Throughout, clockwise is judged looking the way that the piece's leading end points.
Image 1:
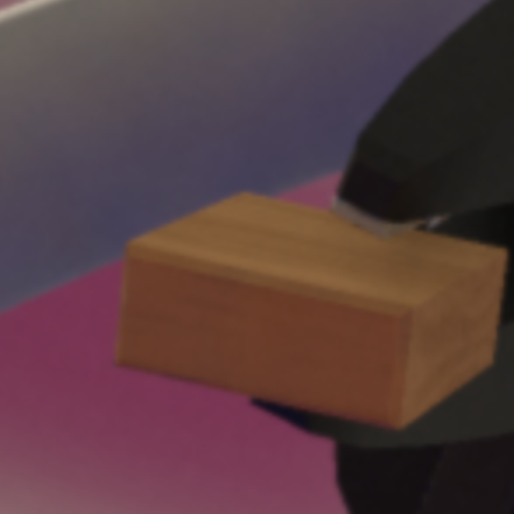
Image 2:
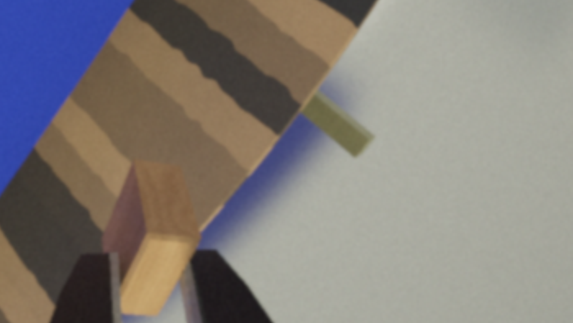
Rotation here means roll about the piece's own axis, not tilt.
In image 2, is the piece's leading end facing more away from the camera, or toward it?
Away
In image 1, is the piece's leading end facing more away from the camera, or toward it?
Toward
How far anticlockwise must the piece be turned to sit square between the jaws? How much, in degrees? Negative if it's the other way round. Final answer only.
15
